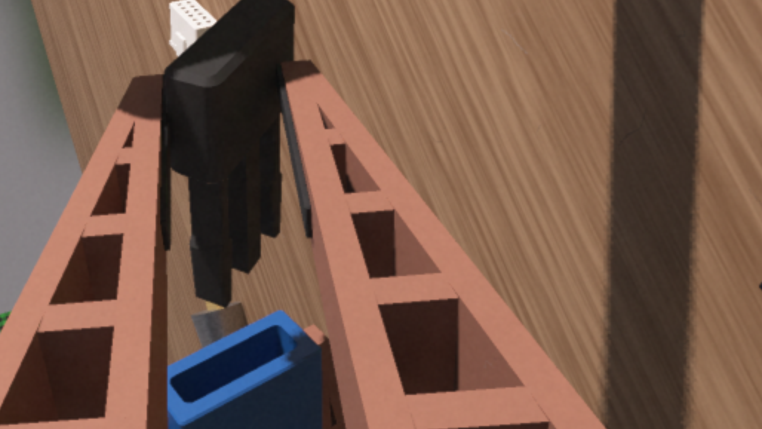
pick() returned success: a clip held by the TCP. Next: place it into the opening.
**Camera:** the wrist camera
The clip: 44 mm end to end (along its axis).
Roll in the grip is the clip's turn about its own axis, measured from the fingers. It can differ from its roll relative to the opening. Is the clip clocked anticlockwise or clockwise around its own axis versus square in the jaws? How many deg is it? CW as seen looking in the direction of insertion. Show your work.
Across its tip, its midline runs from (224, 257) to (254, 267)
Square in the fingers, that would run from (222, 263) to (256, 261)
So it's rolled about 31° clockwise
Final answer: Clockwise, 31 degrees

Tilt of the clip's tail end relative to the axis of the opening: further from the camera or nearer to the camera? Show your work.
If it were straight, the clip would be seen about 50° from end-on
It's seen about 47° from end-on
Its tail end leans 50 - 47 = 3° nearer to the camera, so its tip points further from the camera
Final answer: Nearer

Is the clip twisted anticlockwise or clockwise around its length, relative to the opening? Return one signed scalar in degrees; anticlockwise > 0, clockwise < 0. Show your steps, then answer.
Across its tip, its midline runs from (224, 257) to (254, 267)
Matched to the opening, that would run from (230, 252) to (249, 272)
So it's rolled about 29° anticlockwise
Final answer: 29

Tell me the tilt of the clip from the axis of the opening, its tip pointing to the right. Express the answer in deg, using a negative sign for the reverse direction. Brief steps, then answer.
Tip at (239, 262)
30 mm back along its center line: (235, 113)
If it were straight, that would be at (229, 108)
The difference has a component of 5.4 px to the right
At about 6.66 px/mm, that's 5.4 / 6.66 = 0.8 mm
Its tail end leans asin(0.8 / 30) = 2° that way, so its tip points to the left
Final answer: -2

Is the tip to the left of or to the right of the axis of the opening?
Right

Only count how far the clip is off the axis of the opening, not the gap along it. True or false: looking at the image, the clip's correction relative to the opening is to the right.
False

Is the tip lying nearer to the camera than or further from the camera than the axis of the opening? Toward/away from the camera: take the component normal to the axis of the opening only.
Further

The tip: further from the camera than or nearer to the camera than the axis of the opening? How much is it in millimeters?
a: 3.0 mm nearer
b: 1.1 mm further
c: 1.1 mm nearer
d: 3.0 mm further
b
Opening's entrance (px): (234, 362)
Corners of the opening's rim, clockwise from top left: (166, 379), (277, 322), (300, 345), (186, 406)
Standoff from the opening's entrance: 21.8 mm
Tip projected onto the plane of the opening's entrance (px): (245, 357)
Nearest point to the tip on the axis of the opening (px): (227, 267)
